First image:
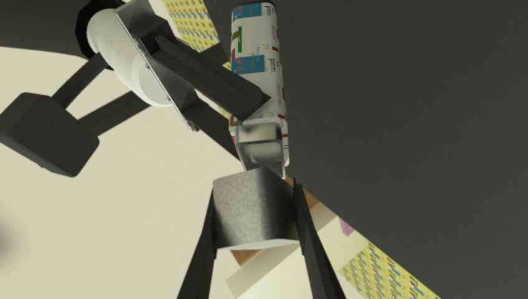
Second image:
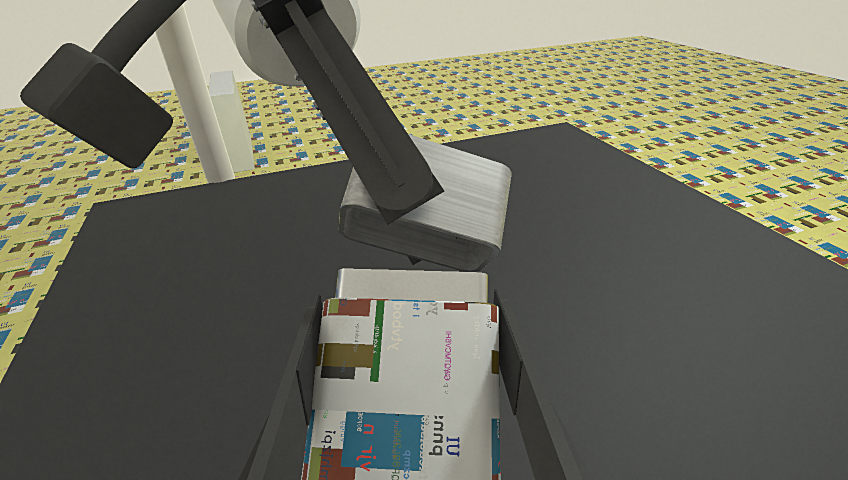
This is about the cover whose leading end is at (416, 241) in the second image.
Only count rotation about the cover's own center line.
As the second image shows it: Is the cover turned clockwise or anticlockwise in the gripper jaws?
Clockwise
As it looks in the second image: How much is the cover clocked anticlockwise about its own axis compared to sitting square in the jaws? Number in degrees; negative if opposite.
-22
